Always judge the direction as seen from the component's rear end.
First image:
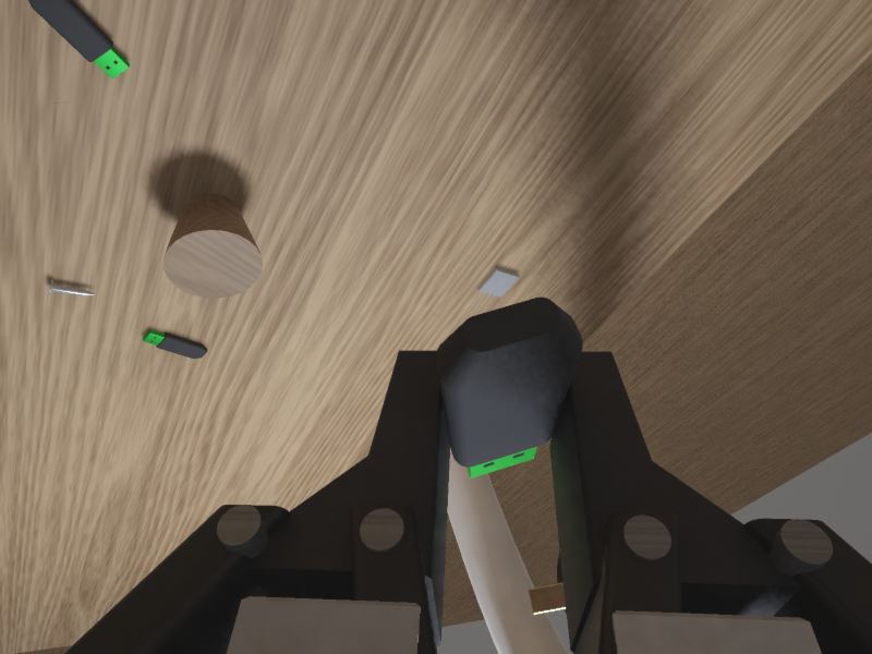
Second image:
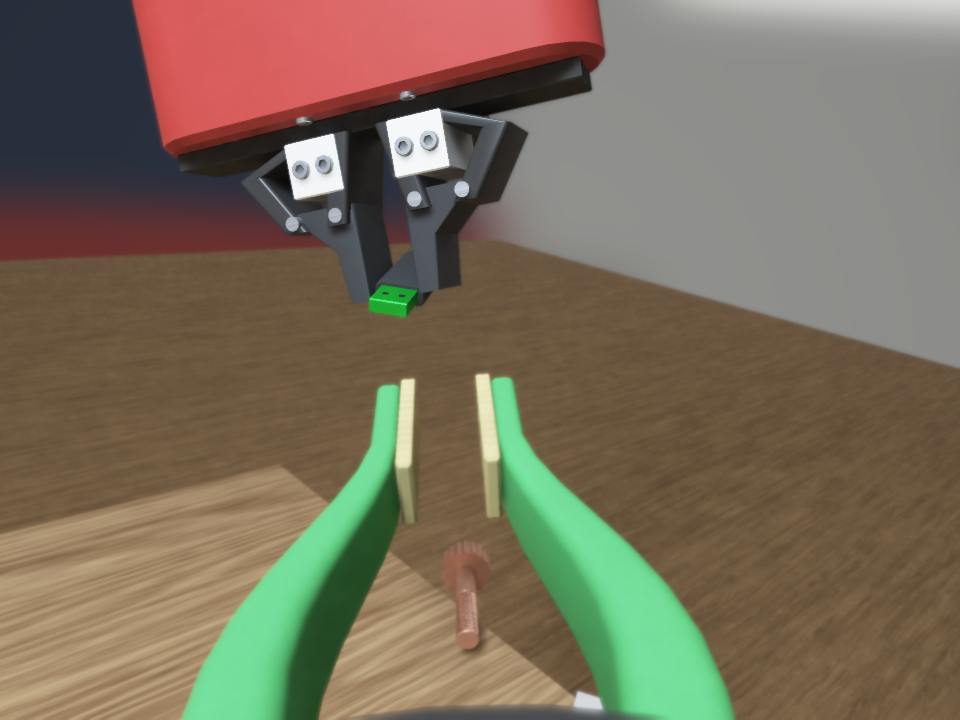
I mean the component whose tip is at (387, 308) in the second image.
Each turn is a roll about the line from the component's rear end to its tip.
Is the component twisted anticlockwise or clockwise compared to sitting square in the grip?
anticlockwise

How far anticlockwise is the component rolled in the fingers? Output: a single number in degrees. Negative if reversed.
18.6
